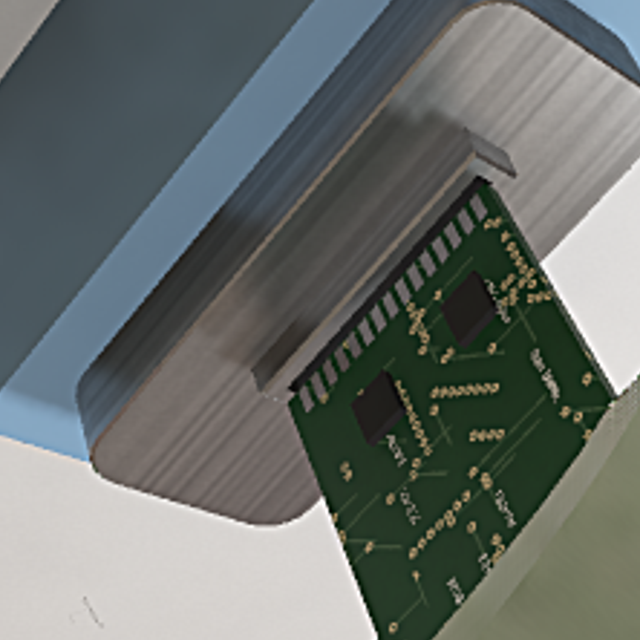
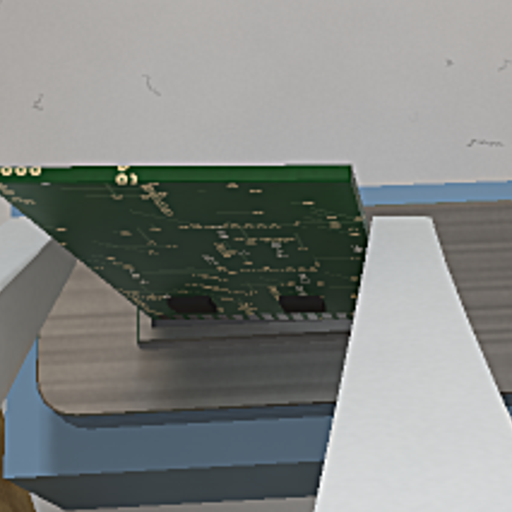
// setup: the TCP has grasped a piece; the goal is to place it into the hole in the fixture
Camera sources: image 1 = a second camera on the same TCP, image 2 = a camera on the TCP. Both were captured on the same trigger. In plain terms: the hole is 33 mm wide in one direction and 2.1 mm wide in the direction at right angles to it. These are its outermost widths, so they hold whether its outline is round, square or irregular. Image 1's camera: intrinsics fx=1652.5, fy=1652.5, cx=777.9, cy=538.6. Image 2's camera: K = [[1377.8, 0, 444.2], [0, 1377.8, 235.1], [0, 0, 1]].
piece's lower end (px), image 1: [389, 297]
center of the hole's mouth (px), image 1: [386, 289]
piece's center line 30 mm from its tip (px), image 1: [477, 481]
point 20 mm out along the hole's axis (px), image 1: [438, 421]
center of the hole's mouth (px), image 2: [272, 315]
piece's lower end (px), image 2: [272, 313]
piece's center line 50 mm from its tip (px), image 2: [203, 221]
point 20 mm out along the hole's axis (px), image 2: [265, 276]
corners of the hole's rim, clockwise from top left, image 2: [150, 313], [392, 302], [393, 316], [150, 328]
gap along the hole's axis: 1.6 mm
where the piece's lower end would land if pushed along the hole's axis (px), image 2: [272, 316]
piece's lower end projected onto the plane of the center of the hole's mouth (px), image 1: [385, 288]
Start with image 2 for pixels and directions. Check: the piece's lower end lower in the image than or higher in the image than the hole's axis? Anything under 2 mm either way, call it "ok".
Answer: ok
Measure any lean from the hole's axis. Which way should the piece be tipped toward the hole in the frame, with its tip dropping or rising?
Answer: dropping
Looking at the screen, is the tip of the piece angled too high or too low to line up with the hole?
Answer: Too high
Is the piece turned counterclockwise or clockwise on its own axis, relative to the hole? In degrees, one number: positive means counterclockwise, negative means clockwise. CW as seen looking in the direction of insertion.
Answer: -4
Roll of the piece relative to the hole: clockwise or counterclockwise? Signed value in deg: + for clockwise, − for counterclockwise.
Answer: 4
